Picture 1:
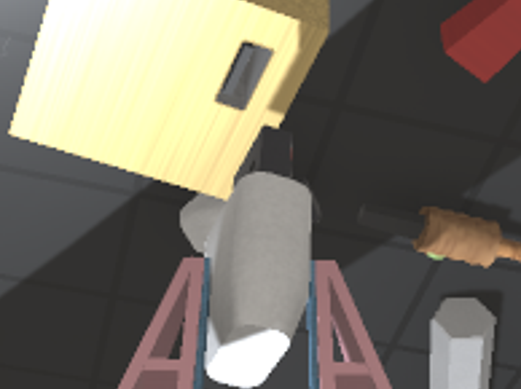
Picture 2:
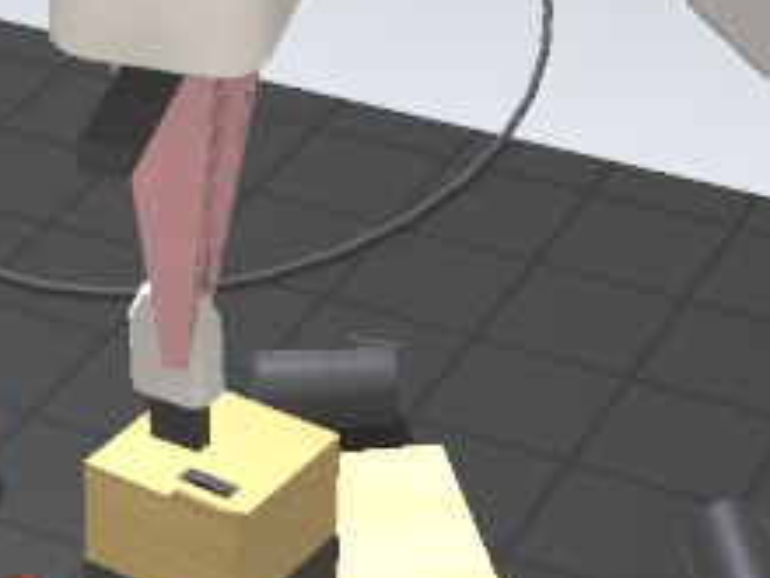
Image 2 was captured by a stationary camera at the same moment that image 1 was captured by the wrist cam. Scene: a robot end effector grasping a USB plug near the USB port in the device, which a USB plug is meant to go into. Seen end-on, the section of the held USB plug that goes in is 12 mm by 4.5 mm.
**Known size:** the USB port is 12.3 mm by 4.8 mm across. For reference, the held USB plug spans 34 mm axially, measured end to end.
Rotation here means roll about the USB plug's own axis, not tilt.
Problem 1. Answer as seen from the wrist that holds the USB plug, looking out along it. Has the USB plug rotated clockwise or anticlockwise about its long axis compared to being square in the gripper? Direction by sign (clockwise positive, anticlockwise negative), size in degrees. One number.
20.9

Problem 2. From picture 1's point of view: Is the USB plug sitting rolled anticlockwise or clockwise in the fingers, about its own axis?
clockwise
